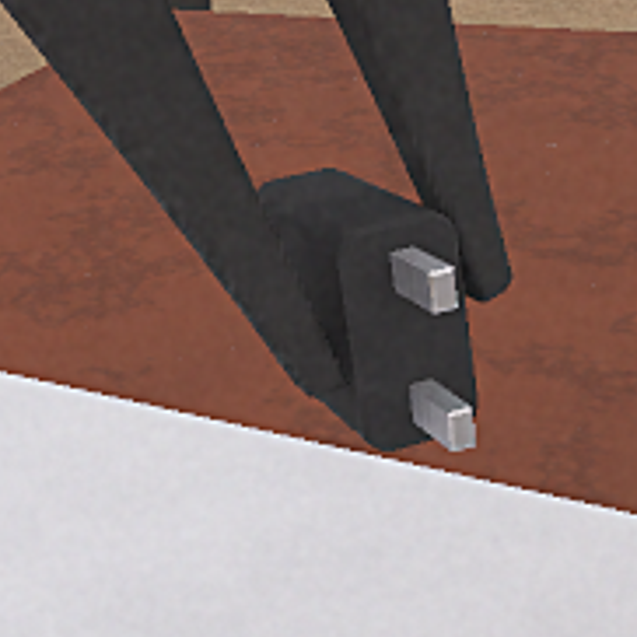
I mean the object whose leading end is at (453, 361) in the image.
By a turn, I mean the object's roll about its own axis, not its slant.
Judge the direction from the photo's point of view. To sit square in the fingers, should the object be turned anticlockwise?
yes
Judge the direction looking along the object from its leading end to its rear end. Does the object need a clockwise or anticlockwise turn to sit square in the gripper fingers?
anticlockwise
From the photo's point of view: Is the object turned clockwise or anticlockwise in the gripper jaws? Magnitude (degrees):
17 degrees clockwise
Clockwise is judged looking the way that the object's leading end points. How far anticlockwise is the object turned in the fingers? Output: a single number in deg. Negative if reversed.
17
